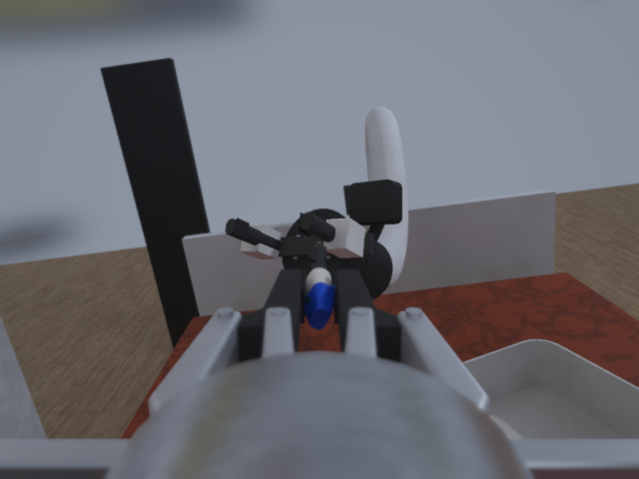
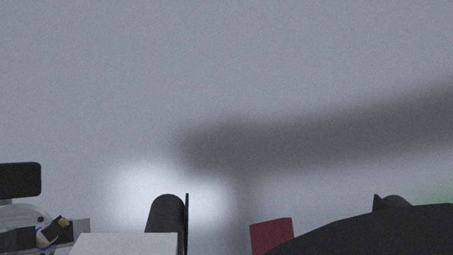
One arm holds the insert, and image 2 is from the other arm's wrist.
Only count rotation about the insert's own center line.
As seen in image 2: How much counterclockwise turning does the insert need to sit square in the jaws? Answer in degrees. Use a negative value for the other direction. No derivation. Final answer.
-32
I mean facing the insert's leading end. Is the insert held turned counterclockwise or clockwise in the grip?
Counterclockwise
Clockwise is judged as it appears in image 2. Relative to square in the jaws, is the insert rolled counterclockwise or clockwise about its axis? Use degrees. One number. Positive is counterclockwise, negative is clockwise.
32
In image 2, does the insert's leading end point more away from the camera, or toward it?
Toward
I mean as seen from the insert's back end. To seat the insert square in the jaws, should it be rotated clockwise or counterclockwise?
Counterclockwise
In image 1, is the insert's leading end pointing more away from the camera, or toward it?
Away
